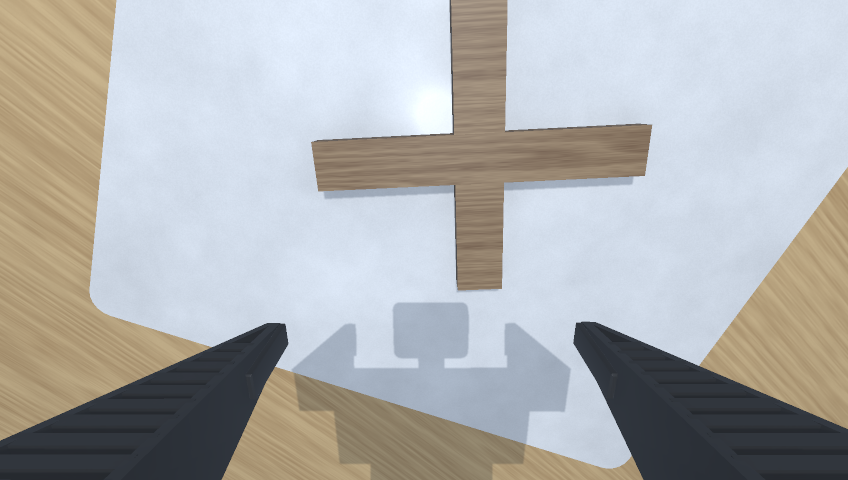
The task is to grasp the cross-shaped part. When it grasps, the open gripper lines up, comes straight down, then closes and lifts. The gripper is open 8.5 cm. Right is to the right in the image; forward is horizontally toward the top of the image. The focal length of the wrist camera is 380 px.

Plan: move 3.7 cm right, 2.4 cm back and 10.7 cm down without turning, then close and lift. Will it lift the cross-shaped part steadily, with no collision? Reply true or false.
true

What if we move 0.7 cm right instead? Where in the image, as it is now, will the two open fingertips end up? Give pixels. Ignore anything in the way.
[311, 333] and [599, 332]

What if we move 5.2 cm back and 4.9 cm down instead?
[337, 370] and [520, 370]
